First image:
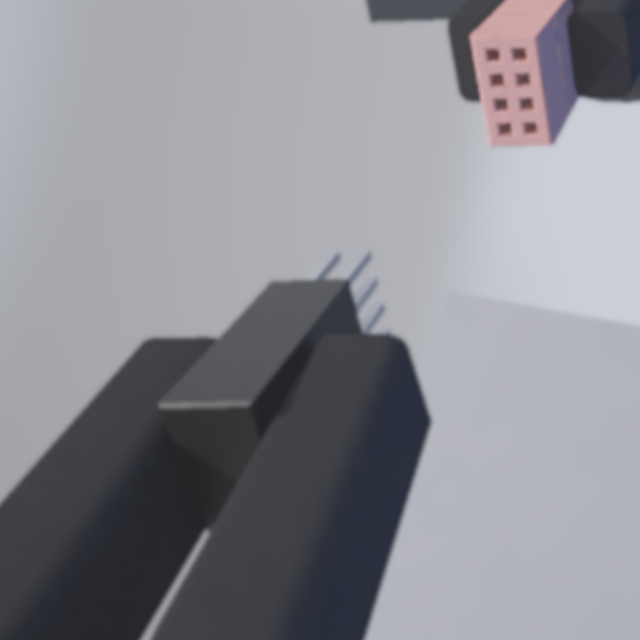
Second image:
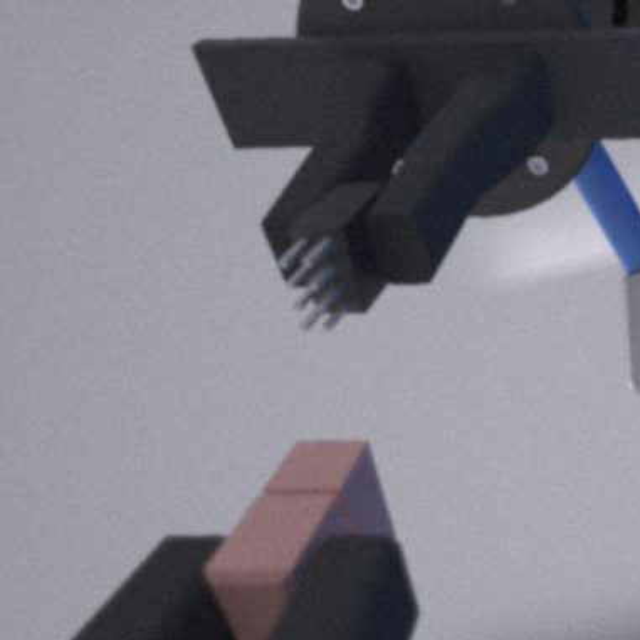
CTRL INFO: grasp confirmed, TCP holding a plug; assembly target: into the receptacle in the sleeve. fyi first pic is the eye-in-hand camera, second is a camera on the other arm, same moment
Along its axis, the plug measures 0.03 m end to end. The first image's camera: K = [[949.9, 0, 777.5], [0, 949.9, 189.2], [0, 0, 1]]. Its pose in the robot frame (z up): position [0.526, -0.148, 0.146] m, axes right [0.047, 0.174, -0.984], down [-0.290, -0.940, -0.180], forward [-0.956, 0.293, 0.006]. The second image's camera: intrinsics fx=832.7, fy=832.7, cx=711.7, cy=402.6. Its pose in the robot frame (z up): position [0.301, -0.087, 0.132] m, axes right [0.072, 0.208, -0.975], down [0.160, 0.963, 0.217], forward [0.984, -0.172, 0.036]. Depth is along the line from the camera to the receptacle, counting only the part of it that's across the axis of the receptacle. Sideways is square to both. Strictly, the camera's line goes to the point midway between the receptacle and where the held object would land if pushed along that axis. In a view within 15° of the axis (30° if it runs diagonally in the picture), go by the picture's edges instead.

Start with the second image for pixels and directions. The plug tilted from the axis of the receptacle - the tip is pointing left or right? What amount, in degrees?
0.0°

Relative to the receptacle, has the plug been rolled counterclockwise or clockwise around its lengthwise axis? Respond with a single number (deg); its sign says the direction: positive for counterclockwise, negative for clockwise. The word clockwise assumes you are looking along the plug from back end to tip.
0.0

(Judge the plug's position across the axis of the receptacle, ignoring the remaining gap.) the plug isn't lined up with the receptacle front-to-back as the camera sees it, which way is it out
forward, toward the camera

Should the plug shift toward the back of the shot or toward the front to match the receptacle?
Toward the back
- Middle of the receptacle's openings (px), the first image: [512, 92]
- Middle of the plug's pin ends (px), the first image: [361, 294]
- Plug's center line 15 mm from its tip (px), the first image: [303, 372]
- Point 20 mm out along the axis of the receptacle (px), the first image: [469, 151]
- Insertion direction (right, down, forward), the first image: [0.00, -0.43, 0.90]
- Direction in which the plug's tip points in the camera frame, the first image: [0.00, -0.43, 0.90]
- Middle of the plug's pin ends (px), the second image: [305, 297]
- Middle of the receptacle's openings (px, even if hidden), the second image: [349, 488]
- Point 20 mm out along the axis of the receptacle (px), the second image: [398, 404]
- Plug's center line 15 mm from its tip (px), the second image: [342, 257]
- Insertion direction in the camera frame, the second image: [0.00, 0.54, -0.84]
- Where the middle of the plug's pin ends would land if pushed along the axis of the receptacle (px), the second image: [213, 395]
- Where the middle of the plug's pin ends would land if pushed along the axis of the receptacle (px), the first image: [436, 192]

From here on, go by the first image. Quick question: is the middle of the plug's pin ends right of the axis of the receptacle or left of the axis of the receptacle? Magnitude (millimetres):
12.4 mm left

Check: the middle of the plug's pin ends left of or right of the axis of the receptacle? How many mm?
12.4 mm left
